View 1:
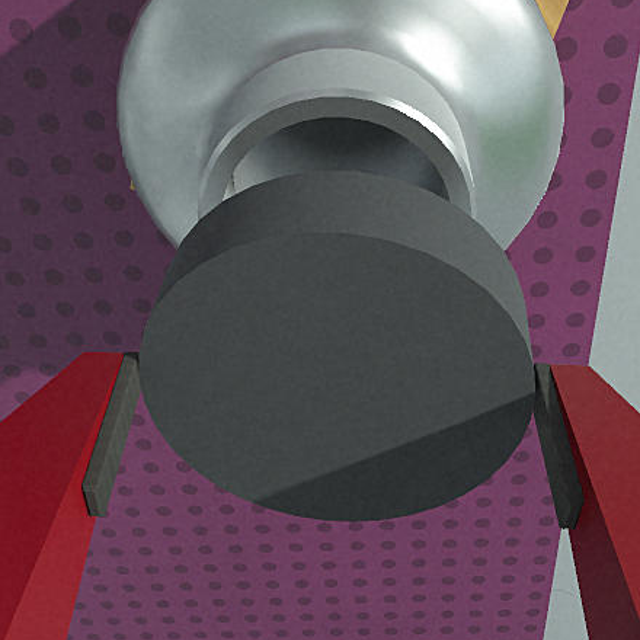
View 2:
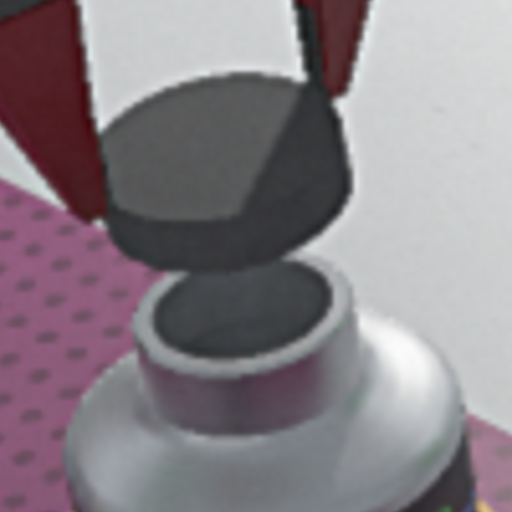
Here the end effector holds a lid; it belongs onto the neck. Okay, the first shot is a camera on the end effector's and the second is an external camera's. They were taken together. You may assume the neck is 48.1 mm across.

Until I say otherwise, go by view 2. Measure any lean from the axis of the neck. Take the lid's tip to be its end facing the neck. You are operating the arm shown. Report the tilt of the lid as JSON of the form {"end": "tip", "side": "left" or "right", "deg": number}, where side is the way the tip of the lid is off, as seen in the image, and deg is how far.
{"end": "tip", "side": "right", "deg": 2}
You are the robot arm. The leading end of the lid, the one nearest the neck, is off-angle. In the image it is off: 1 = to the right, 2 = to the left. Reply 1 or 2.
1
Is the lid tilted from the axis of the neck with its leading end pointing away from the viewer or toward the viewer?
away
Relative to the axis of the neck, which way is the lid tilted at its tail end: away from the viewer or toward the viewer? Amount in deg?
3 degrees toward
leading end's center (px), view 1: (342, 330)
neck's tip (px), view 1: (336, 225)
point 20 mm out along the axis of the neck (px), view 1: (334, 293)
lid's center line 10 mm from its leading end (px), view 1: (336, 376)
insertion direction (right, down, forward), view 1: [0.02, -0.64, 0.77]
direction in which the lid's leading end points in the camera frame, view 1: [0.08, -0.66, 0.75]
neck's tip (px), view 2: (242, 306)
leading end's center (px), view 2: (229, 198)
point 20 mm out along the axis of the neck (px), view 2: (228, 231)
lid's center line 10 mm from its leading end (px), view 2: (220, 161)
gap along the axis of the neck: 28 mm
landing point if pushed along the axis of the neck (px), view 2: (249, 305)
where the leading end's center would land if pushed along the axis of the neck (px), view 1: (344, 228)
